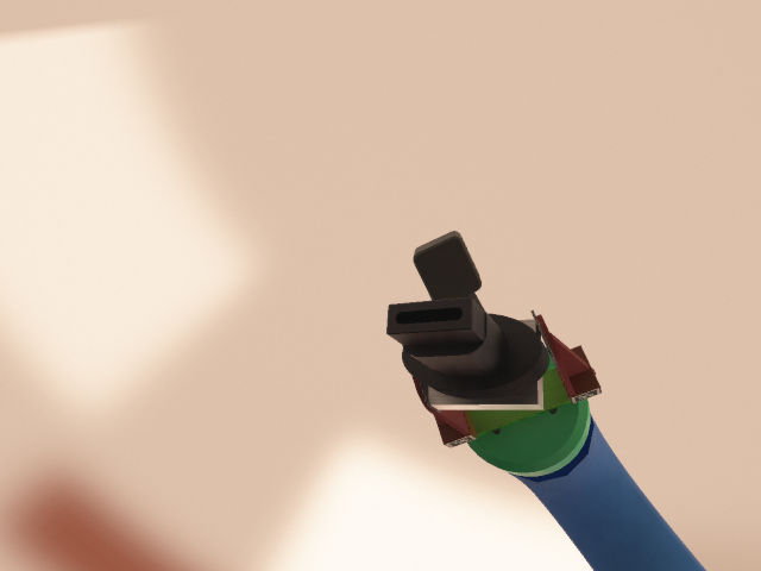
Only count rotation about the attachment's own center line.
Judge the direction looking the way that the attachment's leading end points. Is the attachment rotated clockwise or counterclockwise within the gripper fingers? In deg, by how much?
Counterclockwise, 21°
